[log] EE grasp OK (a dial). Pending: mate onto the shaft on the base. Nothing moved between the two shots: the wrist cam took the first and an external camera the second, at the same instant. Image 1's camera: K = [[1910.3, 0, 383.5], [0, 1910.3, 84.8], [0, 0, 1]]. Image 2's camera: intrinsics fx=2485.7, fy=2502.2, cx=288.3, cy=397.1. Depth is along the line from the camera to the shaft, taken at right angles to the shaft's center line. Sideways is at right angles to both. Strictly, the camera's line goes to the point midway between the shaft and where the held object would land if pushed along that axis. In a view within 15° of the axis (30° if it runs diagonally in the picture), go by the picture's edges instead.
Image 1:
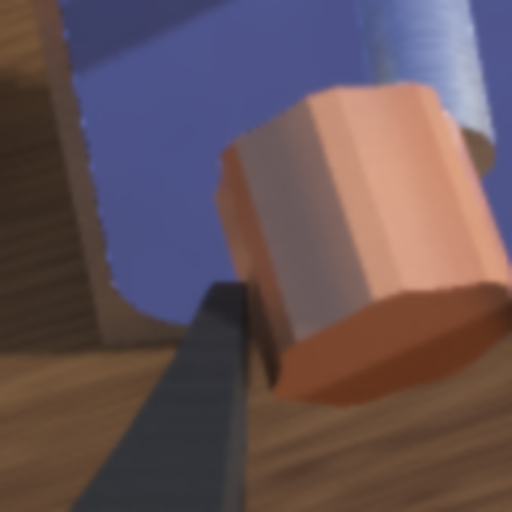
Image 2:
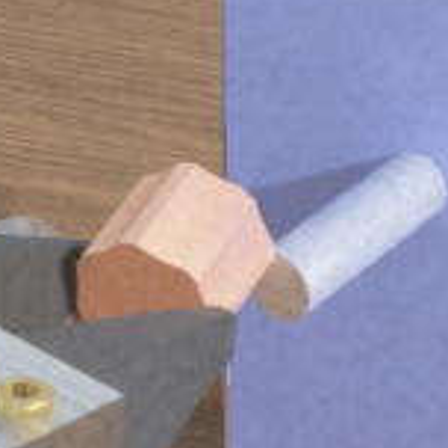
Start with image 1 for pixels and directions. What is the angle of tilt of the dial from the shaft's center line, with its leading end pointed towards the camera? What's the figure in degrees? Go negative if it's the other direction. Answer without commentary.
+10
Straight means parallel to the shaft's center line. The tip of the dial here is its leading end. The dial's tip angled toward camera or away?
toward
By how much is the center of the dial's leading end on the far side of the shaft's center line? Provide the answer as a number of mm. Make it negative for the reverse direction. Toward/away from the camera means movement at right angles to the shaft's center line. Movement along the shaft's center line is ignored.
-7.6
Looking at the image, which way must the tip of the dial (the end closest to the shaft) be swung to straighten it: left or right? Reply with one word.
right
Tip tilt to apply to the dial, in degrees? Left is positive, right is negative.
-10°
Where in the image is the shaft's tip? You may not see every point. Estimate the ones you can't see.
[437, 160]
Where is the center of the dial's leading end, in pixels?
[333, 149]
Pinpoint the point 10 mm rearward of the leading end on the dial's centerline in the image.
[376, 278]
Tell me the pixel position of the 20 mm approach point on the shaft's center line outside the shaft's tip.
[477, 403]
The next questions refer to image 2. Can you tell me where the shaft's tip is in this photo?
[278, 287]
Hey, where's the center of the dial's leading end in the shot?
[204, 225]
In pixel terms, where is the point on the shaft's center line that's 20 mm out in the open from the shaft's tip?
[170, 368]
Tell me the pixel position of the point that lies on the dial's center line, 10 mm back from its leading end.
[165, 280]
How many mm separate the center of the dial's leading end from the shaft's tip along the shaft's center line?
3.4 mm
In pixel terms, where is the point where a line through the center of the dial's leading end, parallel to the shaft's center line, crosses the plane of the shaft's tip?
[222, 213]
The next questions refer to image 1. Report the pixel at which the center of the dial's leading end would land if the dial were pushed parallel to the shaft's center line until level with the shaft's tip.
[328, 110]
